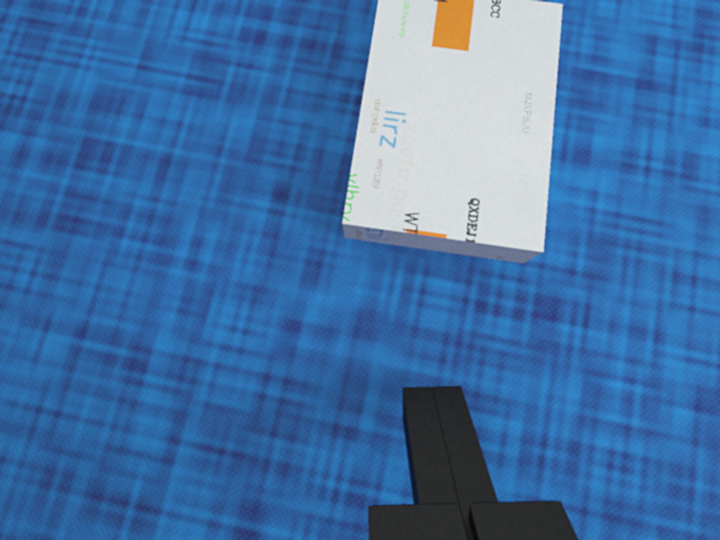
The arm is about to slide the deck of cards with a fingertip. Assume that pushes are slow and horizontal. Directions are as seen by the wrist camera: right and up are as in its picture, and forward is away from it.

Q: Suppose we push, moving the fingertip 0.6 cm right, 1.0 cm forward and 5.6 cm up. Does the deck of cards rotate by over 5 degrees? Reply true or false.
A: false

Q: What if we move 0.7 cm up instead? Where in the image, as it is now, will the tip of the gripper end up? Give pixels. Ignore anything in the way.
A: (430, 372)

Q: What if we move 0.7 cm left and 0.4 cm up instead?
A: (404, 383)

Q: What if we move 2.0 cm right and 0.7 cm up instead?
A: (496, 375)

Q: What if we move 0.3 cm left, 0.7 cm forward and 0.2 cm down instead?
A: (416, 396)
